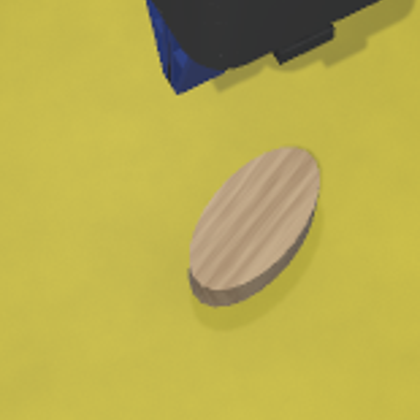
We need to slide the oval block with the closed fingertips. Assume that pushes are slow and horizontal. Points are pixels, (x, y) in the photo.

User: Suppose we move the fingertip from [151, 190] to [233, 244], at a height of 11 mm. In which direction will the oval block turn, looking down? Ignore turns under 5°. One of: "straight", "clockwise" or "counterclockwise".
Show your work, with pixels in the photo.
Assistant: In the photo, it goes mostly right.
The center of mass is at [254, 226].
The push's line passes below the center of mass.
Pushing right, below the center of mass, turns it counterclockwise.
Answer: counterclockwise
